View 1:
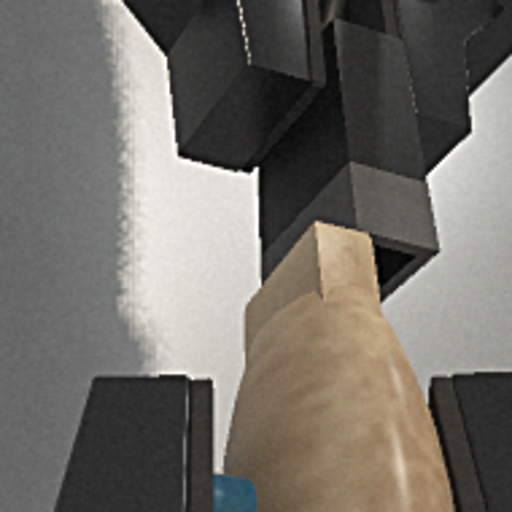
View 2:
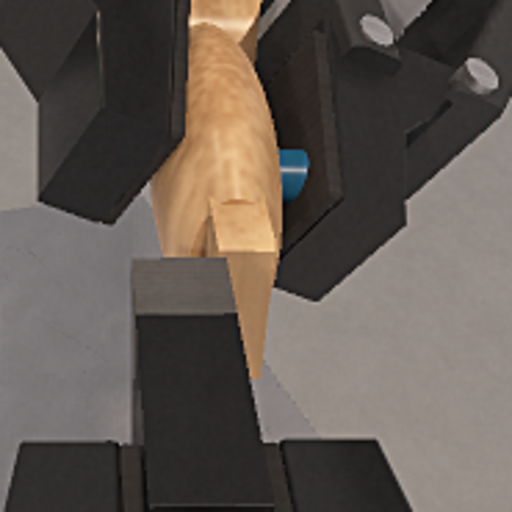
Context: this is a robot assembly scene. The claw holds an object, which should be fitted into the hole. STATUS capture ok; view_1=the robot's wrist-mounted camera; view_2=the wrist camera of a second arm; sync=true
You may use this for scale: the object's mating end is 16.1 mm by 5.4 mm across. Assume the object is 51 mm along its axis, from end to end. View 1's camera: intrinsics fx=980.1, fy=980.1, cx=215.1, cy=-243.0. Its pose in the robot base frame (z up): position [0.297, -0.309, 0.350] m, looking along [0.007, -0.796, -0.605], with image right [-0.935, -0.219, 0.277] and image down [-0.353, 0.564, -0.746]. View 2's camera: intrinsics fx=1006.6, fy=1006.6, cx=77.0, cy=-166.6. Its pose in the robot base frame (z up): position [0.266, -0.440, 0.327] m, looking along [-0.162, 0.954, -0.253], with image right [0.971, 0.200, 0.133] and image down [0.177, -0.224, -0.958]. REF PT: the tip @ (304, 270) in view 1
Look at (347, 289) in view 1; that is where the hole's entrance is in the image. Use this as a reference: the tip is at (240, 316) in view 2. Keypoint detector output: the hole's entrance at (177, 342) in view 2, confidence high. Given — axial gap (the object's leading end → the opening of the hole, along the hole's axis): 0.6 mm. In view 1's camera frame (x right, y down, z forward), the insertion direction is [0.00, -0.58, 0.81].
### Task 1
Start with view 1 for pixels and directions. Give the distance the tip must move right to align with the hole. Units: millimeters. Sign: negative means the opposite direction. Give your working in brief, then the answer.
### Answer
Tip at (304, 270), hole at (347, 289)
Gap along the axis ≈ 0.6 mm
Pushed straight in, it lands at (303, 263)
Its miss has a component of 41.3 px left
Scale that way ≈ 10.6 px/mm
Offset = 41.3 / 10.6 = 3.9 mm
Answer: 3.9
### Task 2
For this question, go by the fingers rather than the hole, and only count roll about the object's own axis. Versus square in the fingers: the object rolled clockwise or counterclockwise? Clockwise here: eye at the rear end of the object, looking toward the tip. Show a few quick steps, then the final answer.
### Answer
Across its tip, its midline runs from (279, 264) to (329, 275)
Square in the fingers, that would run from (276, 270) to (332, 270)
So it's rolled about 22° clockwise
Answer: Clockwise
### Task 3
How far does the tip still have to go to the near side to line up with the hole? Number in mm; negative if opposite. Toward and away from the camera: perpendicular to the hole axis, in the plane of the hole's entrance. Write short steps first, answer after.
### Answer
View 1: tip at (304, 270), hole at (347, 289)
View 2: tip at (240, 316), hole at (177, 342)
Let g be the gap along the axis, d the offset away from view 1's camera, and s the offset to the right in view 1
s ≈ -3.9 mm
In view 1 it looks -1.7 mm out along the axis: 0.9 g + 0.44 d + 0.01 s = -1.7
In view 2 it looks 1.7 mm out along the axis: 0.71 g - 0.56 d + 0.43 s = 1.7
Solving: g = 0.7 mm, d = -5.2 mm
Answer: -5.2
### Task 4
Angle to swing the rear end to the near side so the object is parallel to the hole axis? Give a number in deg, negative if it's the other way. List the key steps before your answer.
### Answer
Tip at (304, 270)
10 mm back along its center line: (313, 388)
If it were straight, that would be at (312, 389)
The difference has a component of 1.2 px to the near side
At about 5.21 px/mm, that's 1.2 / 5.21 = 0.2 mm
Its rear end leans asin(0.2 / 10) = 1° that way, so its tip points to the far side
Answer: -1
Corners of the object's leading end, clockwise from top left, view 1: (314, 221), (366, 233), (294, 314), (246, 304)
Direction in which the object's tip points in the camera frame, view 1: [-0.01, -0.56, 0.83]
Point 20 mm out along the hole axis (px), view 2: (160, 202)
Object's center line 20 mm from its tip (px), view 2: (213, 176)
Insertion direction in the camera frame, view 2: [0.00, 0.31, -0.95]
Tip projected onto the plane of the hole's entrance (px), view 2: (241, 321)
